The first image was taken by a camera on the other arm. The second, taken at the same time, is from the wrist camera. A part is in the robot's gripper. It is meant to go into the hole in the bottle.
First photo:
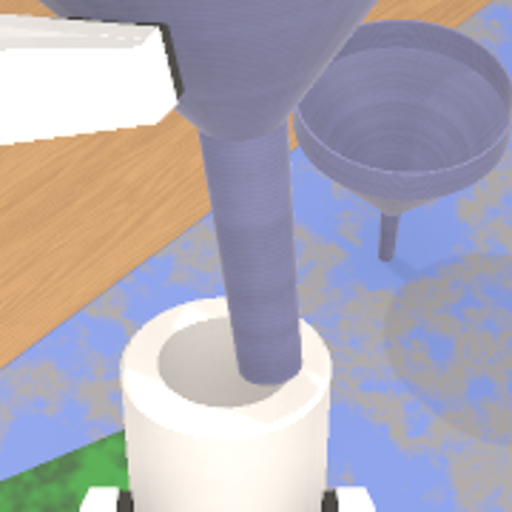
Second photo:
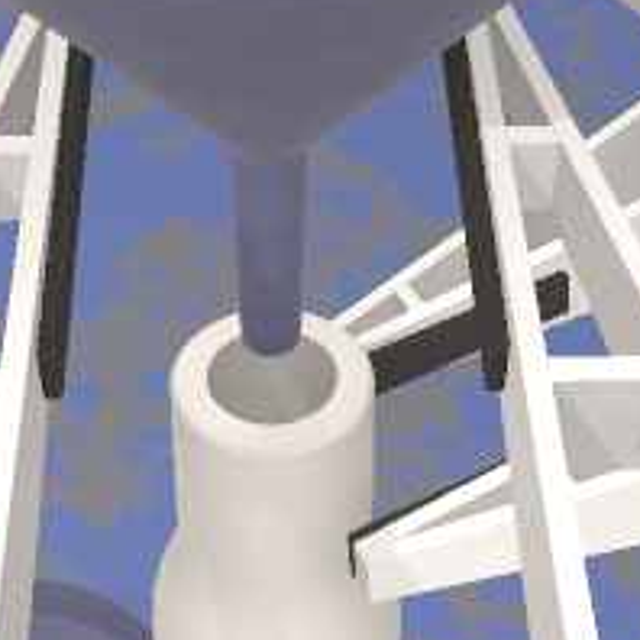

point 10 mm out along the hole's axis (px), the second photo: (270, 281)
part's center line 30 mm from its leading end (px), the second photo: (267, 55)
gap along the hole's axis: 1.0 mm
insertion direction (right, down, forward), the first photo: [0.01, 0.73, 0.68]
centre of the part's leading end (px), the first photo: (270, 364)
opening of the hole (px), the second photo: (272, 375)
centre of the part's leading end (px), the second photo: (270, 333)
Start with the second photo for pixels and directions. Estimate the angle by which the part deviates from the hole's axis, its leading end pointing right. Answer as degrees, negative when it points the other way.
0
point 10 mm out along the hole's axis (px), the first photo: (223, 261)
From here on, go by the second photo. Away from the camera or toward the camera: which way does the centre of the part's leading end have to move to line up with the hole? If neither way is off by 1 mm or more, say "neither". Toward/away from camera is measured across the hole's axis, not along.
toward
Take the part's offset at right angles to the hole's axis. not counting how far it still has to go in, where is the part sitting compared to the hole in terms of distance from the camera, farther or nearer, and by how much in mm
farther, 3.9 mm
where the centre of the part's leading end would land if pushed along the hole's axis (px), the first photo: (270, 374)
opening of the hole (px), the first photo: (225, 361)
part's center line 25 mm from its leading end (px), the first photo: (237, 79)
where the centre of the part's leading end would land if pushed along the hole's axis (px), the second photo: (271, 342)
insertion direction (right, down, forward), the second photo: [0.02, 0.89, 0.46]
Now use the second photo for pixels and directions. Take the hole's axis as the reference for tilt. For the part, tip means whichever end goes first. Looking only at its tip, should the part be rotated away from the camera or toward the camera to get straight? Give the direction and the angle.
Toward the camera, 6°
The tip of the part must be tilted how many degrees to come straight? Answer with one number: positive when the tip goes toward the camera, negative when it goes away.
+6°
